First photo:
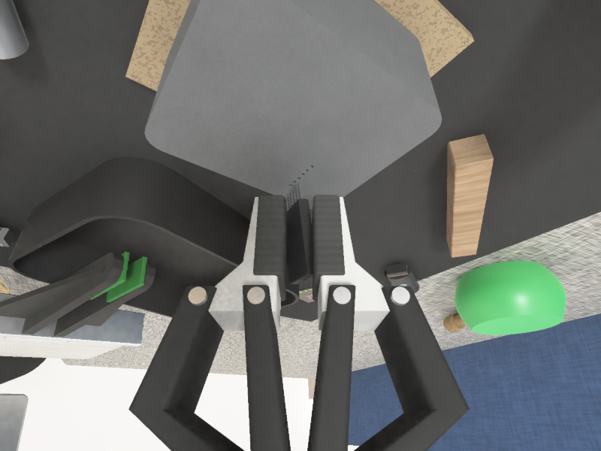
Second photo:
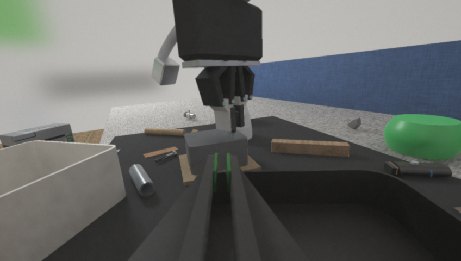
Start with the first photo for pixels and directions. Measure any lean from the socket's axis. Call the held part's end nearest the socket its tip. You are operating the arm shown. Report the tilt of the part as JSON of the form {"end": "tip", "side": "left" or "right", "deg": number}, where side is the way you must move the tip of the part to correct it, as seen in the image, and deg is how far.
{"end": "tip", "side": "right", "deg": 7}
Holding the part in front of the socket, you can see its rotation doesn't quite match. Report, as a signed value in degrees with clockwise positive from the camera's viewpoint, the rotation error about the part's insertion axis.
-14 degrees
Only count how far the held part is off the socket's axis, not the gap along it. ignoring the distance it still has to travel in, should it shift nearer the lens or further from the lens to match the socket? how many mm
nearer the lens, 3.8 mm
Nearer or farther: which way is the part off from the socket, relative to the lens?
Farther
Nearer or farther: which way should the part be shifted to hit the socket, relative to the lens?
Nearer
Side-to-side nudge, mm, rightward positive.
2.9 mm
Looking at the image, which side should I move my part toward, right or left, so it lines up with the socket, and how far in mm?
Right, 2.9 mm
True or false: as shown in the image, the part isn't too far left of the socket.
False
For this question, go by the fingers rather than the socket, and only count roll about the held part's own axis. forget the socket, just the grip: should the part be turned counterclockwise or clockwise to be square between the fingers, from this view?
counterclockwise
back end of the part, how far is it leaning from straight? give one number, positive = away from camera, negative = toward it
+11°
